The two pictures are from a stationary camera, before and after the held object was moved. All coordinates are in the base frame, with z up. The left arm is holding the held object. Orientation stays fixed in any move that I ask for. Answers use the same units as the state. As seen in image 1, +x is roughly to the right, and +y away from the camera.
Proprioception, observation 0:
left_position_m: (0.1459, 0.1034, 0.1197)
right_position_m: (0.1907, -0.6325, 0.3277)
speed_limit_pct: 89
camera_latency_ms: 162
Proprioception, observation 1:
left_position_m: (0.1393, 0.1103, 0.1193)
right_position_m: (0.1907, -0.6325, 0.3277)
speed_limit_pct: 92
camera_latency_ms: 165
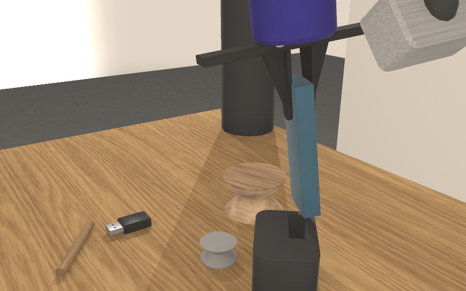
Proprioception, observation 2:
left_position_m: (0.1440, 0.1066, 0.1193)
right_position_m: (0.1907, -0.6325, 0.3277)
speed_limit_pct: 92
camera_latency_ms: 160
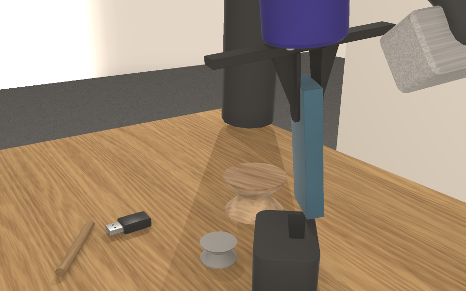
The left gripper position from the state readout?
(0.1440, 0.1066, 0.1193)
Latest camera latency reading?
160 ms
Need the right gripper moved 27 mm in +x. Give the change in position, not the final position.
(0.0270, 0.0000, 0.0000)
